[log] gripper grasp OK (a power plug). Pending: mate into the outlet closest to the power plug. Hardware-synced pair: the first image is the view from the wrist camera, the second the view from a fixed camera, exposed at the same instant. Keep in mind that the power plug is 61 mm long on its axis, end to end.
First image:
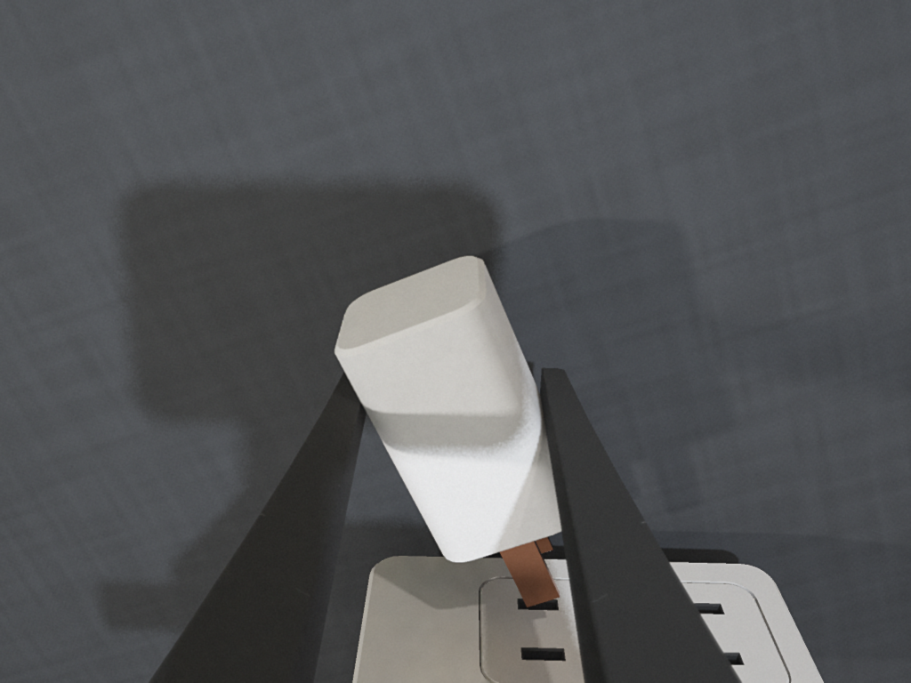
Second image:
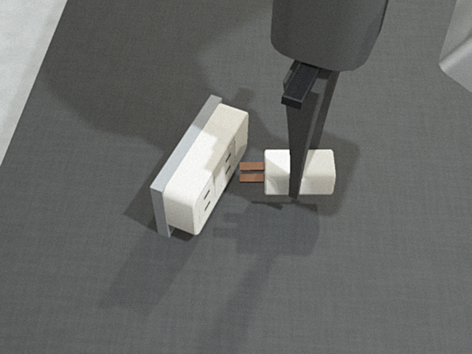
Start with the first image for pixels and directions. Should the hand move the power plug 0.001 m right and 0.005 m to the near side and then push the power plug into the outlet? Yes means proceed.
No. Swing the power plug's tail end 22.9° right and 5.6° to the far side, pivoting on its leading end. Then make that move, and guide it straight in.
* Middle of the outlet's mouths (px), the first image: (540, 628)
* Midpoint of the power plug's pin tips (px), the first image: (540, 576)
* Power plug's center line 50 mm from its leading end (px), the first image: (436, 358)
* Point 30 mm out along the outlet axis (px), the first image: (550, 494)
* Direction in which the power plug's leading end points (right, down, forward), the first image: [0.38, 0.83, 0.42]
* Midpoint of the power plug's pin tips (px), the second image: (239, 172)
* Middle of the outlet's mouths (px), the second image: (228, 163)
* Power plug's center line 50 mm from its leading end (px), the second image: (315, 172)
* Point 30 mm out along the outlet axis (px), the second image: (270, 179)
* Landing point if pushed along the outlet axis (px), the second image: (228, 168)
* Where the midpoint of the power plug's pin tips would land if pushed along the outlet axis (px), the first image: (538, 609)

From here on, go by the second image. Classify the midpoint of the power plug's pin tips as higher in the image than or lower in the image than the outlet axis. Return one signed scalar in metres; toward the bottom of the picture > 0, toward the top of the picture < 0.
0.003

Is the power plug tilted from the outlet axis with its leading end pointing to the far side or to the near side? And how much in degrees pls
Near side, 12.1°

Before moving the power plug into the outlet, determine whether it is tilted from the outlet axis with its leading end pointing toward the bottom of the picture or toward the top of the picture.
Down

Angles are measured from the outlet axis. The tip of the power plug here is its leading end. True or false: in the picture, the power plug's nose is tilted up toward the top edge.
False
